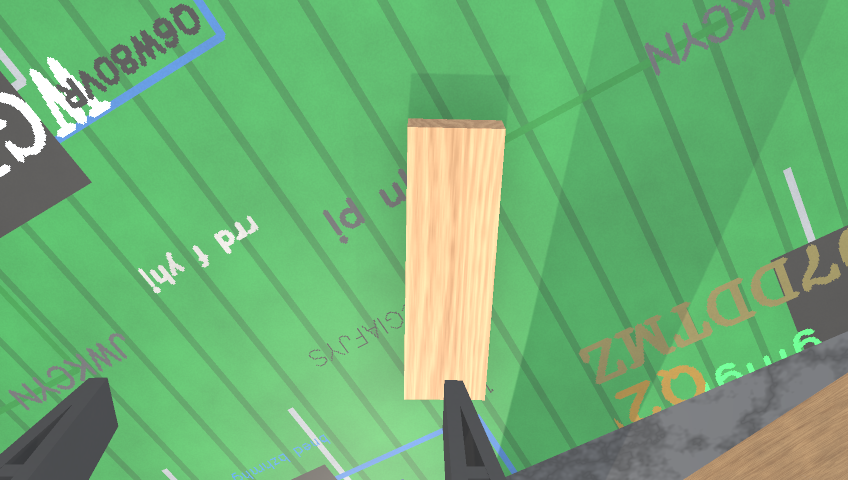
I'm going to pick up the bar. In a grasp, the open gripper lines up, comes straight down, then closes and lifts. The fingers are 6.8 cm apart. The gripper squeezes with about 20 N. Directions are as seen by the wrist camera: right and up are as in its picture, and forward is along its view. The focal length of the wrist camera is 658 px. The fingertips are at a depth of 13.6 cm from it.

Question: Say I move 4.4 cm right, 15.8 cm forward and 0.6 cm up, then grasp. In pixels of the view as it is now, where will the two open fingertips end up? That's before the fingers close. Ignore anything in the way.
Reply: (378, 301) and (530, 302)

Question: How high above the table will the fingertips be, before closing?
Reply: 0.9 cm

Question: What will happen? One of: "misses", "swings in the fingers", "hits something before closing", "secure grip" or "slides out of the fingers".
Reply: secure grip
